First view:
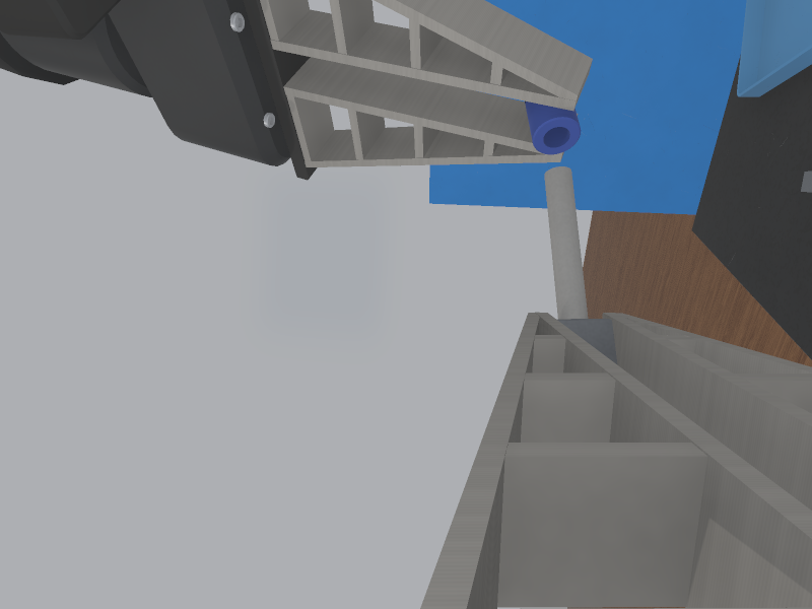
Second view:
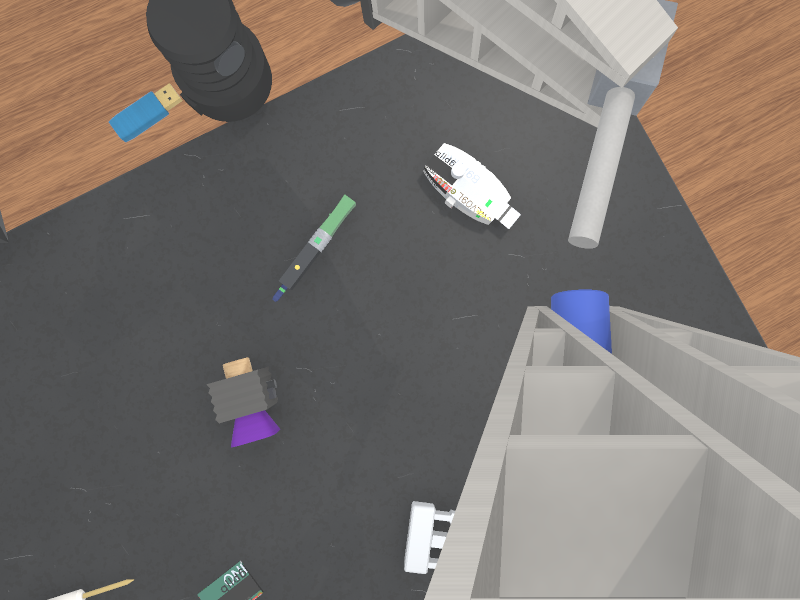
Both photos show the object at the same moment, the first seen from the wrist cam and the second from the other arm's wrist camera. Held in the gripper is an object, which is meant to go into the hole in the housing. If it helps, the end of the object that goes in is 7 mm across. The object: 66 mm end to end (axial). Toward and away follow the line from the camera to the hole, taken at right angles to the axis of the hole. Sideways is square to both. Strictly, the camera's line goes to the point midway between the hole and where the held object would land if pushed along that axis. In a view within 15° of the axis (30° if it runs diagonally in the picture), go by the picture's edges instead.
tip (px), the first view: [557, 173]
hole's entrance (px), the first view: [556, 137]
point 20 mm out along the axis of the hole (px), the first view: [569, 190]
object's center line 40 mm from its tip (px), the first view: [573, 319]
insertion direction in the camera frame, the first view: [0.00, -0.85, 0.52]
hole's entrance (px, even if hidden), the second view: [579, 295]
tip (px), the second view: [582, 242]
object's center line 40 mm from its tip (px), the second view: [619, 100]
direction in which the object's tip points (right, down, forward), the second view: [-0.30, 0.93, -0.19]
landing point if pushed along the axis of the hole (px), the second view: [585, 294]
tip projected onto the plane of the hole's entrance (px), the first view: [550, 140]
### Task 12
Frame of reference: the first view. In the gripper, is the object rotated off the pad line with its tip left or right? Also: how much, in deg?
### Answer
left, 0.8°
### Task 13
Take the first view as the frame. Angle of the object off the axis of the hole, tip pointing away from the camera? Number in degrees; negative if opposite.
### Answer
-15.0
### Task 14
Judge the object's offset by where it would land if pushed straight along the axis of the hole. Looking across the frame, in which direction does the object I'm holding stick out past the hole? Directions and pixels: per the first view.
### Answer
To the left.
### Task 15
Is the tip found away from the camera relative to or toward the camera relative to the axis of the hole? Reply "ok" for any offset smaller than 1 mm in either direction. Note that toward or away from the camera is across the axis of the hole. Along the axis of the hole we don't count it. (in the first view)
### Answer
ok
